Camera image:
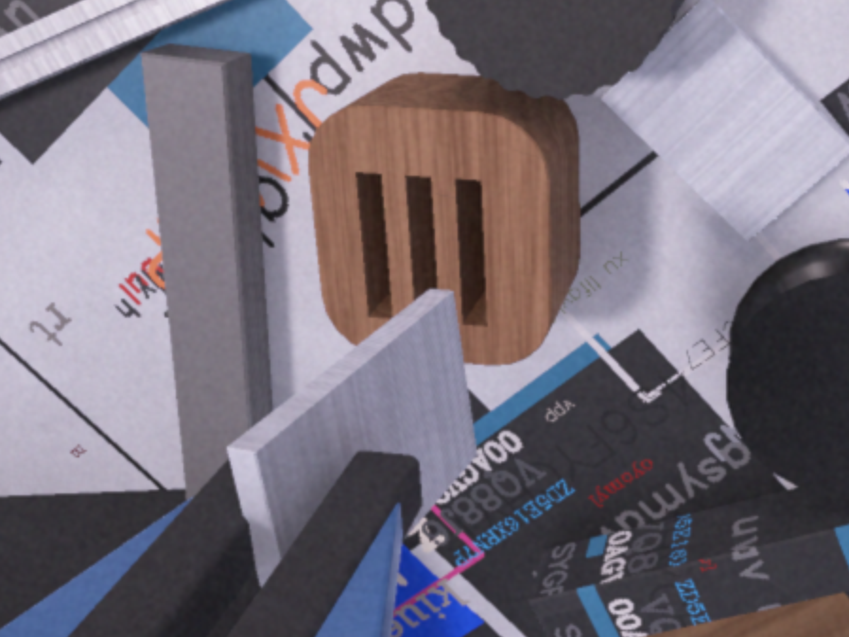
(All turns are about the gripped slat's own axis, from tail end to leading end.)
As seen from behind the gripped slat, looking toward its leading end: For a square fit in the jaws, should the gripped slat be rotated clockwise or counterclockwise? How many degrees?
clockwise, 5.4°

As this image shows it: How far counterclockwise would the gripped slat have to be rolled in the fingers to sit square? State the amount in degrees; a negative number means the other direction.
-5.4
